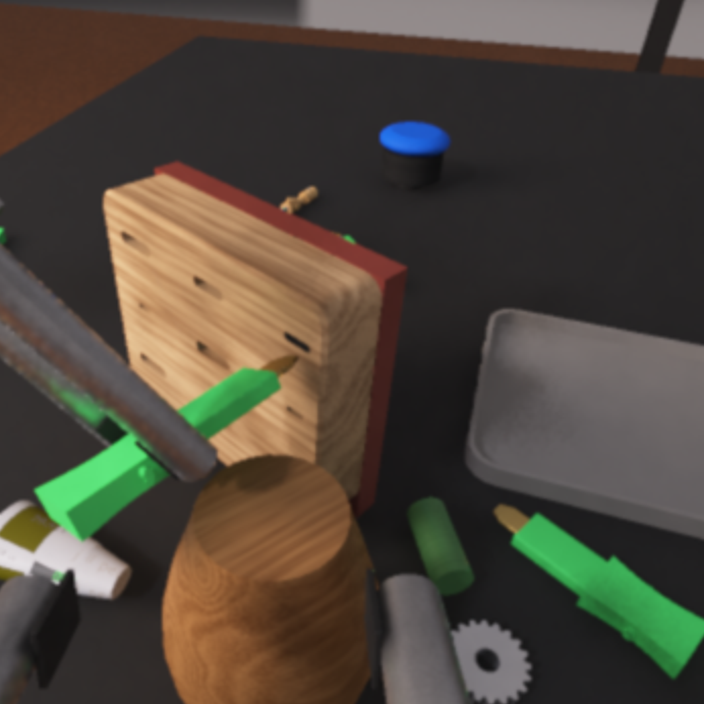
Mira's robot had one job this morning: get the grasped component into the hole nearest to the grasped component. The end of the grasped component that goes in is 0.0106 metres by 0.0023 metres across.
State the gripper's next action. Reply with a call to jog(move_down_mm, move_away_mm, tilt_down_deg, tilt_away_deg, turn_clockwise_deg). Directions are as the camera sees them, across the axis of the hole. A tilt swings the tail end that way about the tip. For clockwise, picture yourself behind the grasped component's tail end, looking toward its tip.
jog(-3.3, -2.7, -3, -3, 26)
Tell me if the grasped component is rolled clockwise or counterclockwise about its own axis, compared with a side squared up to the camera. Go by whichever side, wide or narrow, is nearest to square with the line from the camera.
clockwise
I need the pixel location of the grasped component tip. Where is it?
(293, 356)
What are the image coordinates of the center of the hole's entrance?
(297, 342)
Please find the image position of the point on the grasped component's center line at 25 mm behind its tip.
(232, 397)
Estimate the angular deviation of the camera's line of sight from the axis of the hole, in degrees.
55
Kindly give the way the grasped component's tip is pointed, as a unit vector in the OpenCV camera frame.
[0.69, -0.47, 0.55]
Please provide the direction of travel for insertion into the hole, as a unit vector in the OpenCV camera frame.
[0.69, -0.41, 0.59]
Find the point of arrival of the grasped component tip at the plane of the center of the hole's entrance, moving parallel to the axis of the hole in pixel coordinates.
(297, 353)
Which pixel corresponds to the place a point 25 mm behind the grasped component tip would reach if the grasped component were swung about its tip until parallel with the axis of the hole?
(232, 392)
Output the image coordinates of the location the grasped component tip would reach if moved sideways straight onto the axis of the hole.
(292, 345)
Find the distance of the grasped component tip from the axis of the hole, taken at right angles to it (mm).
4.3
